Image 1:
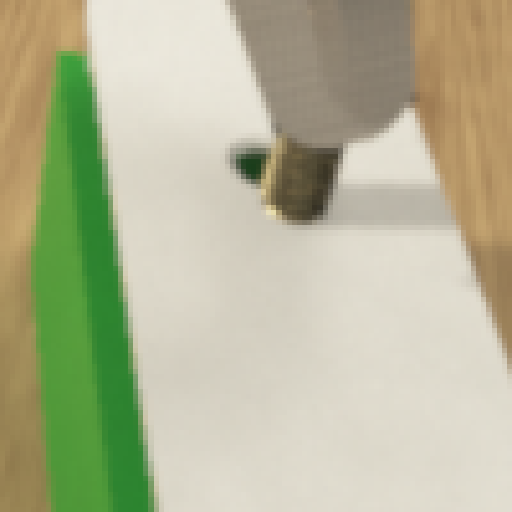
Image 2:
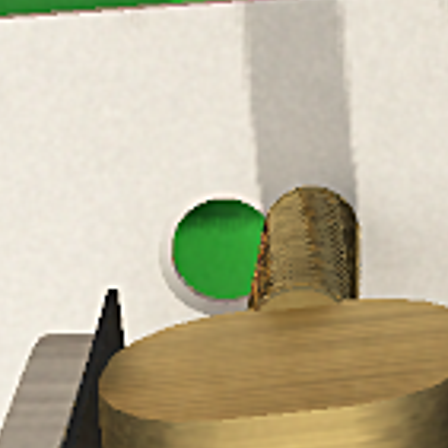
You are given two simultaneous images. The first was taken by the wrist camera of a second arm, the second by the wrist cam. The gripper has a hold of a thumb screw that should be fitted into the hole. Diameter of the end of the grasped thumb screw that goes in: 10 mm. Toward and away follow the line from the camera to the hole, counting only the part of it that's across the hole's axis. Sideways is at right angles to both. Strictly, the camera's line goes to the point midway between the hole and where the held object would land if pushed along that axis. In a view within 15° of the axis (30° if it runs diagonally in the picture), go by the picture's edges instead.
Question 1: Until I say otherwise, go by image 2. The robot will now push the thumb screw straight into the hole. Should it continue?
No. Tilt the thumb screw's rear end 4° to the left, pivoting on its tip. Shift the thumb screw 7.5 mm to the left and 5.4 mm further from the camera. Then guide it straight in.
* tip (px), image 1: (294,202)
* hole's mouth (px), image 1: (271,162)
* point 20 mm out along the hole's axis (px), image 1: (298,51)
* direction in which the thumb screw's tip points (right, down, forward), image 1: [-0.12, 0.74, 0.66]
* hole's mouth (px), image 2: (222,253)
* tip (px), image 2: (311,232)
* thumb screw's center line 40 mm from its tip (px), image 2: (294,403)
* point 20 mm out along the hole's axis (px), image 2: (186,329)
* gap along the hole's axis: 0.5 mm
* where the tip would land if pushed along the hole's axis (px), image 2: (311,230)
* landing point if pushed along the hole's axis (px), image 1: (293,204)

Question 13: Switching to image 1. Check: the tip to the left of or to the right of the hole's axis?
right

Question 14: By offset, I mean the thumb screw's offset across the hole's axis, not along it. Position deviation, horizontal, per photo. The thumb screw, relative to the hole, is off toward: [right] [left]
Right
